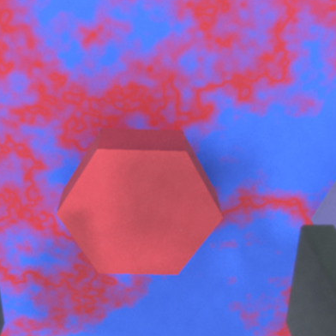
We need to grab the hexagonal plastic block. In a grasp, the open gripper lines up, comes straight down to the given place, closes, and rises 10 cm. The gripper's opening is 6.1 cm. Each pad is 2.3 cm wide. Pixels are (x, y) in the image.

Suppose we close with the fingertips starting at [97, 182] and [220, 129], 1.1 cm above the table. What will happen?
A finger hits the hexagonal plastic block on the way in.
